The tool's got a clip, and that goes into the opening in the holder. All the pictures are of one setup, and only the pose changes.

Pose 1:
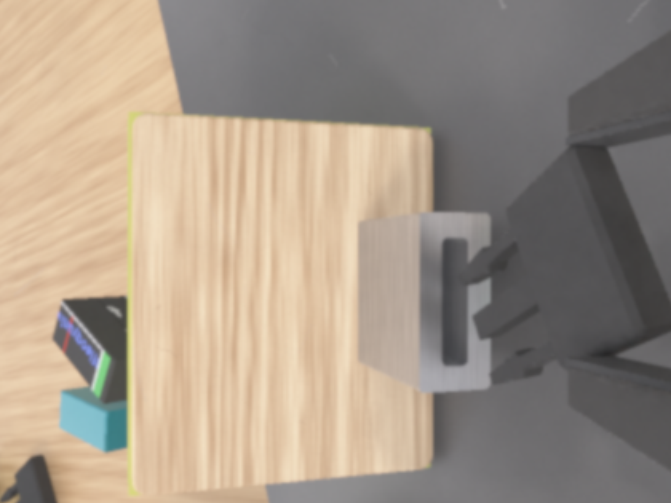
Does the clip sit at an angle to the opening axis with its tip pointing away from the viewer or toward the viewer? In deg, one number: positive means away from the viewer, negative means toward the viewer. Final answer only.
6

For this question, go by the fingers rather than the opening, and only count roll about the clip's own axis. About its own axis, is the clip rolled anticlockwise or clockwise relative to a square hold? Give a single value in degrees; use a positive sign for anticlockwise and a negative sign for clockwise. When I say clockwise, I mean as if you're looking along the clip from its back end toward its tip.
9

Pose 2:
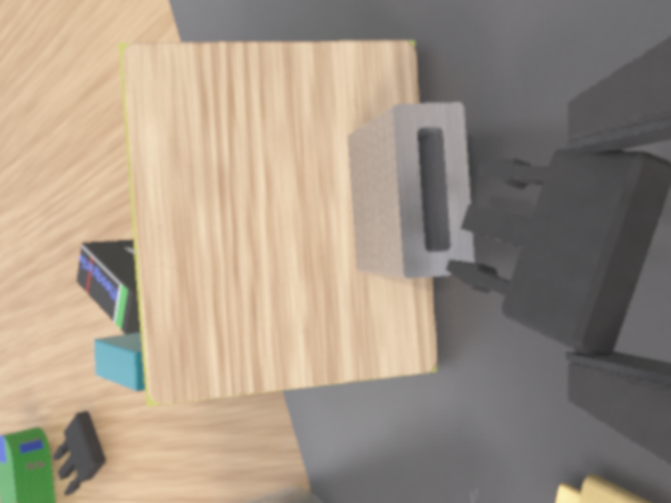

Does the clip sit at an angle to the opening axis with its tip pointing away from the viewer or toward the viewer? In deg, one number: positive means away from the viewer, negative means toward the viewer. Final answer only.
-2

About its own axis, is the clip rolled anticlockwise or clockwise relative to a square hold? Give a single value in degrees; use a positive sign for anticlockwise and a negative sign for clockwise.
-16

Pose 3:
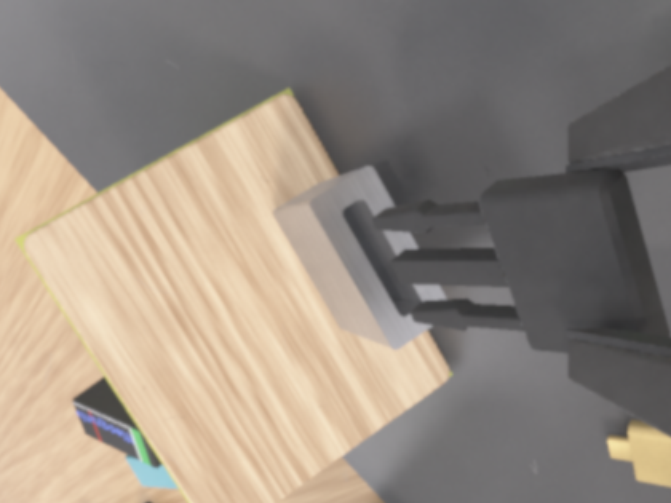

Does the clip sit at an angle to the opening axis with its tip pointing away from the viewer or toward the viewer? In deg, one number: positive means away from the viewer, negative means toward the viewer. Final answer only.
-25

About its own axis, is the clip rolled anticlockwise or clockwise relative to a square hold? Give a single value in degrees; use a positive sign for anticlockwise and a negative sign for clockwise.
30

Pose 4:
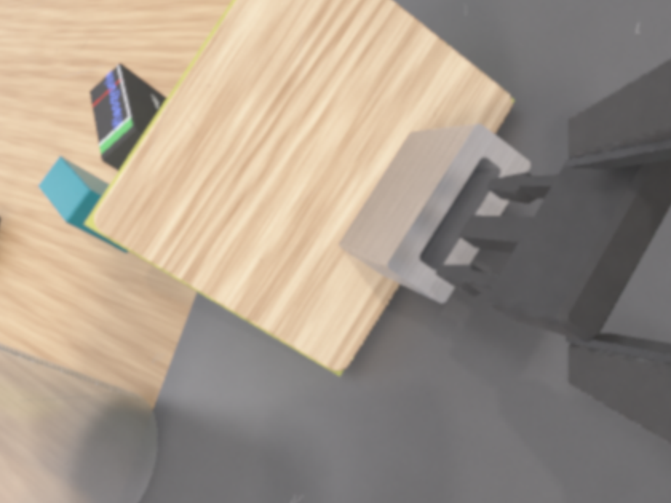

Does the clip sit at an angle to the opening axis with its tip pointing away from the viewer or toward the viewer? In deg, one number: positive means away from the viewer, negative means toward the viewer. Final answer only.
-1

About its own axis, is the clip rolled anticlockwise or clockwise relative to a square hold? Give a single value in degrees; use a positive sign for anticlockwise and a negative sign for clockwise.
-32

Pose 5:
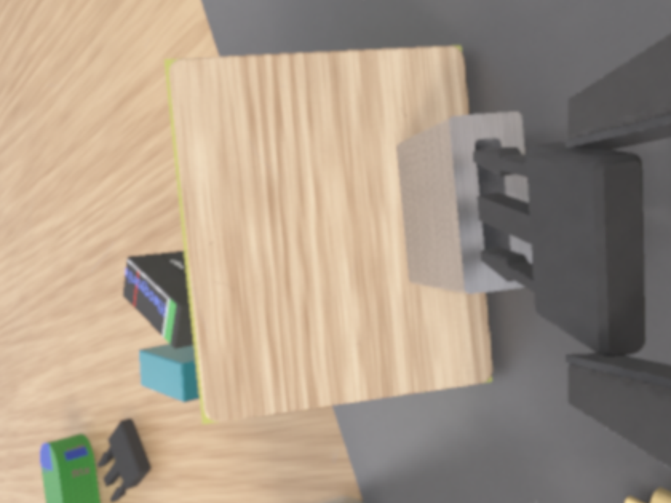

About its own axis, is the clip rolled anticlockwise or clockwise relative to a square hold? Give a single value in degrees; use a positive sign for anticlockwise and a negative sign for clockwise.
10

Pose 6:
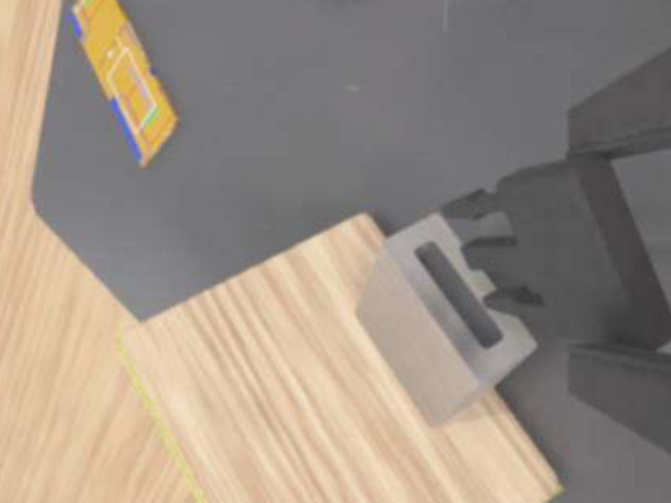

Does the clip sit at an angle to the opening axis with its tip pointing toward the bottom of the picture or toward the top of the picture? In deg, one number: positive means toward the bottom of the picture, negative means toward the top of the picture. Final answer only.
-26

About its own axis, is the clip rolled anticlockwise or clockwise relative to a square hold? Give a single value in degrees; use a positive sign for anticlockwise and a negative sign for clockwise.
26

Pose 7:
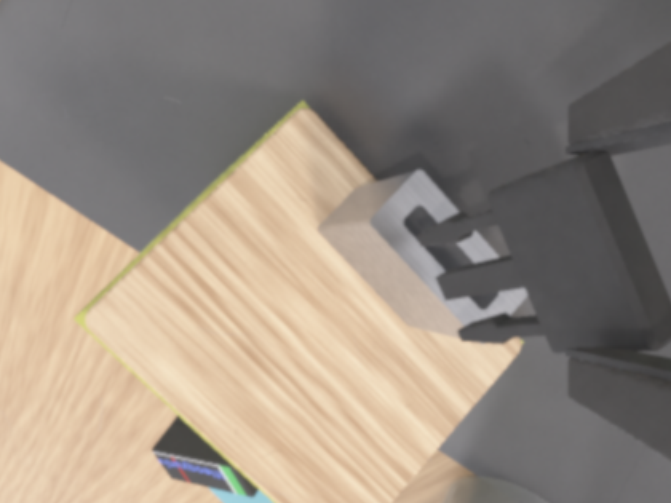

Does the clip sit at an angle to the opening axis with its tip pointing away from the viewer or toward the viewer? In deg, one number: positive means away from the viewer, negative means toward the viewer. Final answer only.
-8

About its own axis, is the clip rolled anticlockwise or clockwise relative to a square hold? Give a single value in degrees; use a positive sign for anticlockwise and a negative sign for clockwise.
22

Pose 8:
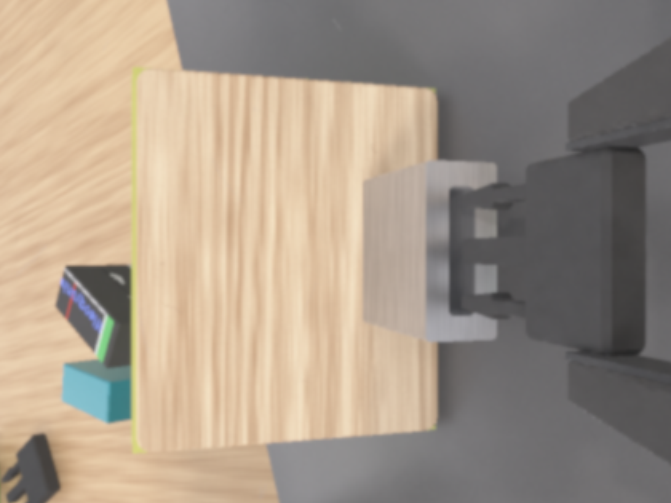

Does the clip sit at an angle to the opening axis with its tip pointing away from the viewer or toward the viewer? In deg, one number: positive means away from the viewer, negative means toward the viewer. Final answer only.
0

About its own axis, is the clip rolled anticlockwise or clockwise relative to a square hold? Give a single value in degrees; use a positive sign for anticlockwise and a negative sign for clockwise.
0
